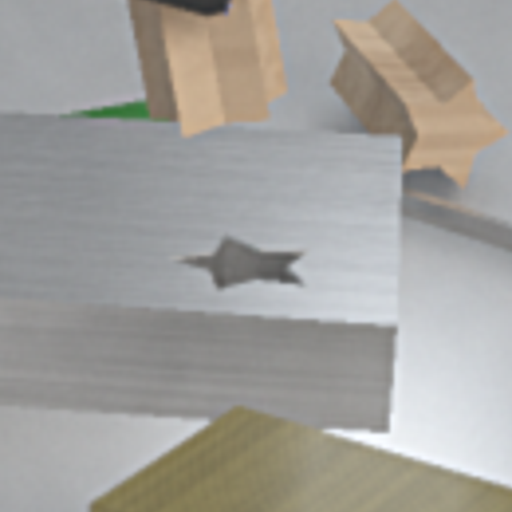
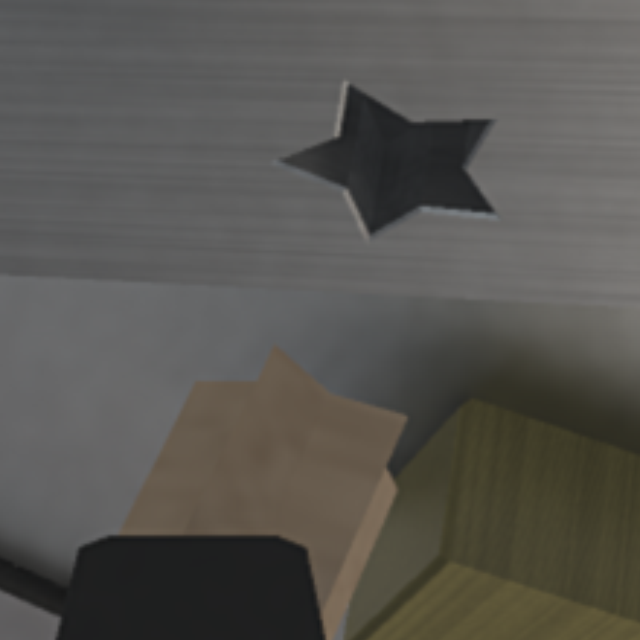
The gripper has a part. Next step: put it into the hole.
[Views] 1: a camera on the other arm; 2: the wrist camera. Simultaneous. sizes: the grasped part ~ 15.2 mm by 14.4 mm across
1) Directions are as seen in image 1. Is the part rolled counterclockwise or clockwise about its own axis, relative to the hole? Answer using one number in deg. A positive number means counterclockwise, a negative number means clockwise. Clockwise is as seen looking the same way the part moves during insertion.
-9
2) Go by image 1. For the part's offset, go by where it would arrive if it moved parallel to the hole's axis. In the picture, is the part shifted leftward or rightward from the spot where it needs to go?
It's shifted leftward.
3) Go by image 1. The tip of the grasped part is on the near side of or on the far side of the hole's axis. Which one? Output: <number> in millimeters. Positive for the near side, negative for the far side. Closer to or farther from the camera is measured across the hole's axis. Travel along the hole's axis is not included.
2.9
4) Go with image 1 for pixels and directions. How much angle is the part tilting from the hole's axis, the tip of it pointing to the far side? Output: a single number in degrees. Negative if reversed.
-1
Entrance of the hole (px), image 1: (245, 263)
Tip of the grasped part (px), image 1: (221, 111)
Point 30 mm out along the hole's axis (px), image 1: (258, 4)
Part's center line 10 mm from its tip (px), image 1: (204, 23)
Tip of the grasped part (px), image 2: (309, 420)
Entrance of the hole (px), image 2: (395, 167)
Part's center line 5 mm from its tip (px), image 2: (279, 483)
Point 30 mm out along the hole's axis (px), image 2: (328, 555)
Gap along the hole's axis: 18.7 mm
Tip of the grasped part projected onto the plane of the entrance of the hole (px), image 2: (351, 194)
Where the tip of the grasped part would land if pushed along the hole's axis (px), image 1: (213, 271)
